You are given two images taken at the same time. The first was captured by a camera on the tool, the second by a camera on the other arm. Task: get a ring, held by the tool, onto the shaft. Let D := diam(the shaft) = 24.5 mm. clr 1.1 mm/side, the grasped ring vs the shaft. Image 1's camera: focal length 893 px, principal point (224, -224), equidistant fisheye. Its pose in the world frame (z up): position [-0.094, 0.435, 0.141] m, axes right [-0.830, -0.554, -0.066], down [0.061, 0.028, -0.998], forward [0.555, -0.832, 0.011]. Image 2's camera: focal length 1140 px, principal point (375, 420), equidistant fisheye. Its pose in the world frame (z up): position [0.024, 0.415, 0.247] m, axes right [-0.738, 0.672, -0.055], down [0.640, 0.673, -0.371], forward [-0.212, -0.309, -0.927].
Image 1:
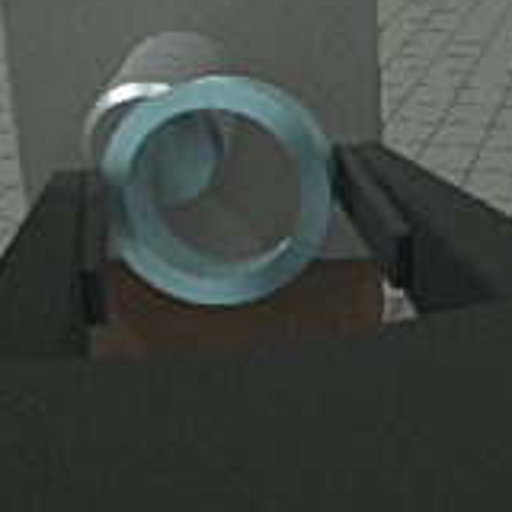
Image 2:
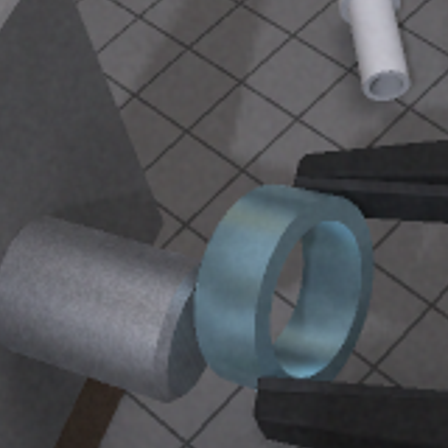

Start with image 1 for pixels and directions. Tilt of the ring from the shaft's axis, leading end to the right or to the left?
right
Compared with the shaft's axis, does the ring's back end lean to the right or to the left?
left
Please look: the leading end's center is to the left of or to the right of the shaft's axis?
right
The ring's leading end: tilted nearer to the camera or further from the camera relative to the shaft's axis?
further
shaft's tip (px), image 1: (150, 153)
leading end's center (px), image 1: (229, 181)
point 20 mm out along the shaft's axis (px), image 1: (124, 206)
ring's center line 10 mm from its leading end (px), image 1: (215, 192)
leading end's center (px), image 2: (258, 284)
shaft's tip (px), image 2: (196, 335)
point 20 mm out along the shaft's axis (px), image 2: (308, 371)
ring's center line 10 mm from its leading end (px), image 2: (306, 296)
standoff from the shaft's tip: 5.1 mm
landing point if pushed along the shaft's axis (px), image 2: (231, 276)
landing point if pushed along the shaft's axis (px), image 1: (232, 168)
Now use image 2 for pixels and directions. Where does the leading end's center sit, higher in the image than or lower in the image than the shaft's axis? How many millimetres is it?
higher, 11.3 mm
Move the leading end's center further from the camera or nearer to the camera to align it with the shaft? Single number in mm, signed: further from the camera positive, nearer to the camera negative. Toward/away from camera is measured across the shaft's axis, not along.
-7.8
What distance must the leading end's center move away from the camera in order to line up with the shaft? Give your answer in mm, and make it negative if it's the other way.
-7.8
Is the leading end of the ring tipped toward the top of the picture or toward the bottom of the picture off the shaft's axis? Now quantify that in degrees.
down, 1°
